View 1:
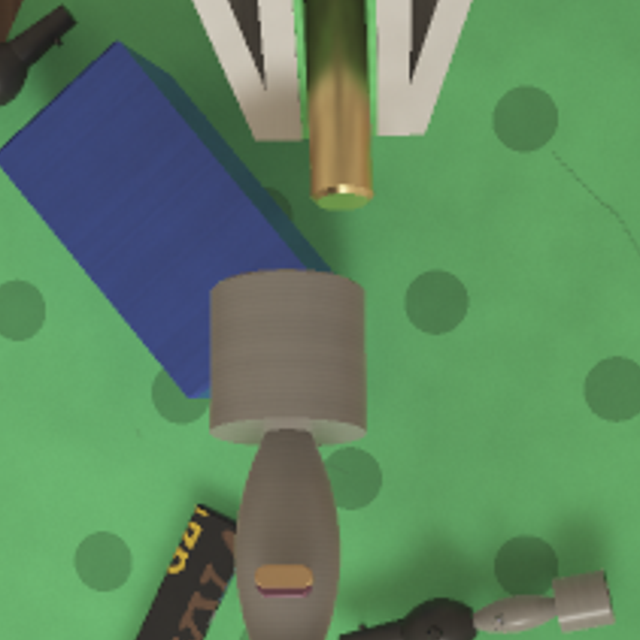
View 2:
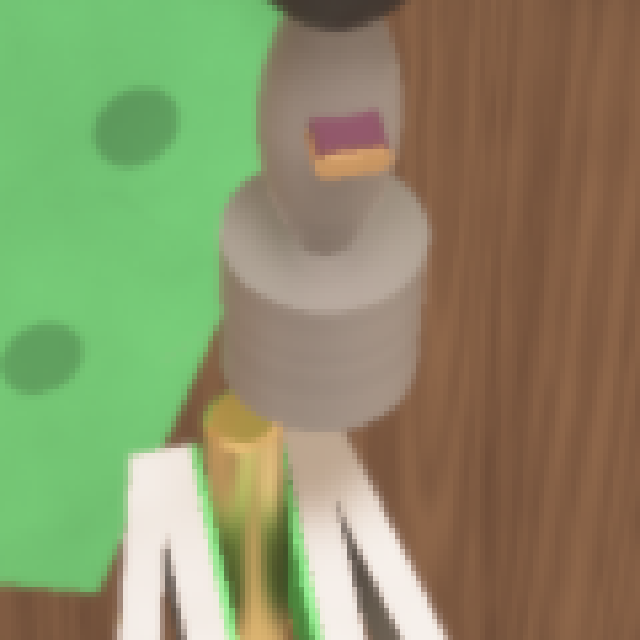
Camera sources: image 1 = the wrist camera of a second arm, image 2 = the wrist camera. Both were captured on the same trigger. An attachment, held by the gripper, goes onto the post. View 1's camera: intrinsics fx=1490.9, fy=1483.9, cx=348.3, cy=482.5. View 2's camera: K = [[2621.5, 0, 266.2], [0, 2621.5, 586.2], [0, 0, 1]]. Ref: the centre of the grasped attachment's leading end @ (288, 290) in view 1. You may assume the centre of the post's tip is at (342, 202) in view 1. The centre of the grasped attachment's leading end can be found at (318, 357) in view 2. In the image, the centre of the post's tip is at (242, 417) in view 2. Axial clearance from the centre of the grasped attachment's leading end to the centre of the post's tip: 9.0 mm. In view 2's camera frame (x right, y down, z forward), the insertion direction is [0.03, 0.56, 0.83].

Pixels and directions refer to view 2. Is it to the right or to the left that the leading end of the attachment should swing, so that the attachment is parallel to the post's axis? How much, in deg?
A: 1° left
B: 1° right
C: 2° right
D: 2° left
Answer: C
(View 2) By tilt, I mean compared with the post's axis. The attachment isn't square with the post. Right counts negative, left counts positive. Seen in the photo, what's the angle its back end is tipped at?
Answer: -2°
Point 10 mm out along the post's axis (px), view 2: (237, 327)
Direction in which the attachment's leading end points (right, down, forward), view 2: [-0.01, 0.56, 0.83]
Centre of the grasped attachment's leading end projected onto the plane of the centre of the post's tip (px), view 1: (285, 193)
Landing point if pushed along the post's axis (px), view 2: (320, 436)
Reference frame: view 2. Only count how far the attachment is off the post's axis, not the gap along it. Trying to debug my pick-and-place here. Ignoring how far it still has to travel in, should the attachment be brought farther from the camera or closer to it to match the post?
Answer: Farther
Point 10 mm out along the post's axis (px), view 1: (347, 308)
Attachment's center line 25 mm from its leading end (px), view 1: (287, 572)
